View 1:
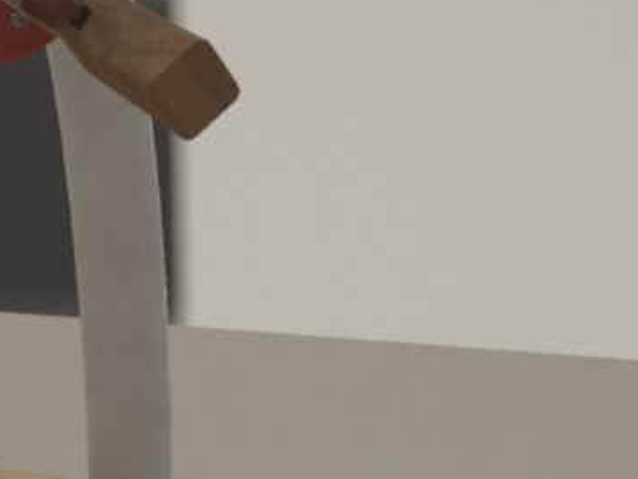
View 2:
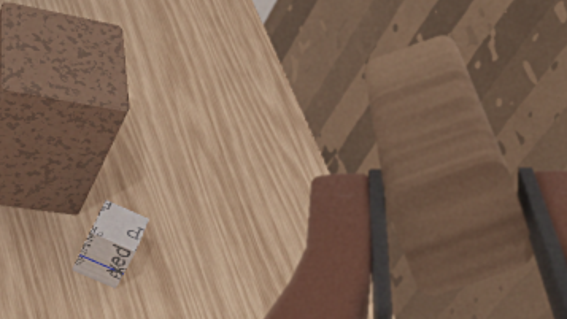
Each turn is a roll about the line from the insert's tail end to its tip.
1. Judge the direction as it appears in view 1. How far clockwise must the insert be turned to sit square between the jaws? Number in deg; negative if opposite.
-19

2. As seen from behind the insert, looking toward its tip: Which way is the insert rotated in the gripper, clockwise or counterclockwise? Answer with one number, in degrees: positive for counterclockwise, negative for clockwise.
19

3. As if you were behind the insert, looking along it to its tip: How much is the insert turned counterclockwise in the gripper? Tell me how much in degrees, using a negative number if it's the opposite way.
19

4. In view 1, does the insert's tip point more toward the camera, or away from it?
toward
